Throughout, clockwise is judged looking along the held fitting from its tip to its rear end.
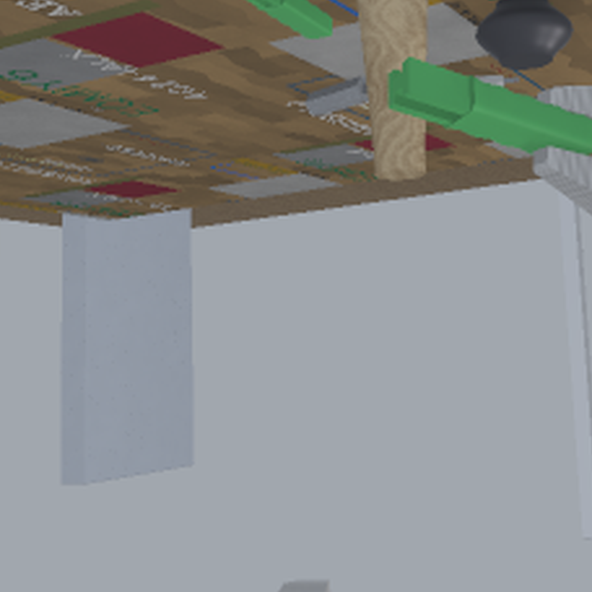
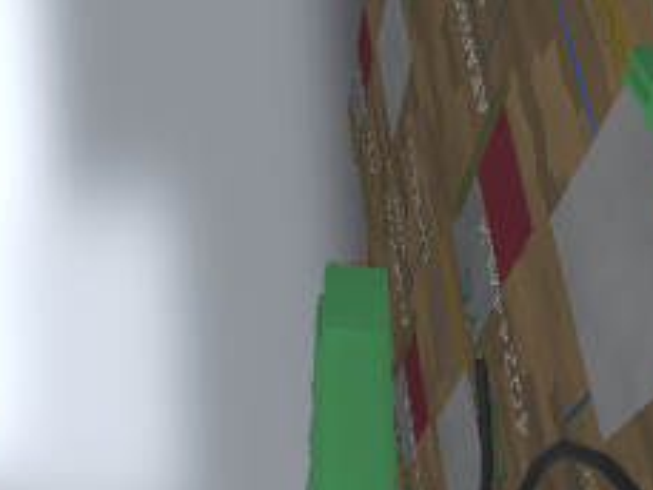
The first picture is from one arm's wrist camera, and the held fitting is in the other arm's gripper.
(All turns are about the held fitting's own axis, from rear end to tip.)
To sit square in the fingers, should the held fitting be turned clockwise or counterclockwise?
clockwise

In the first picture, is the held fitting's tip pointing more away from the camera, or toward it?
toward

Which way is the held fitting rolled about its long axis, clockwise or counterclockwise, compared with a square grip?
counterclockwise
